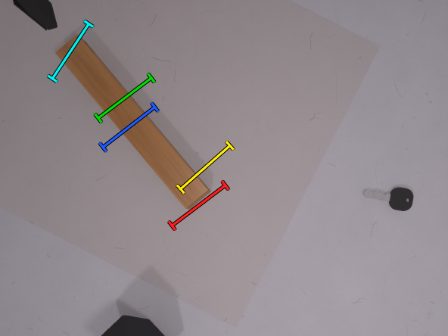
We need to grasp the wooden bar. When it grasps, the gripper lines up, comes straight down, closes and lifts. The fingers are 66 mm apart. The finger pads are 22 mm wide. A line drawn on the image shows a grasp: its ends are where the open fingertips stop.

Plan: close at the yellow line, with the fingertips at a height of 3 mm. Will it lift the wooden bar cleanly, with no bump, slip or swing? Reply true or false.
false
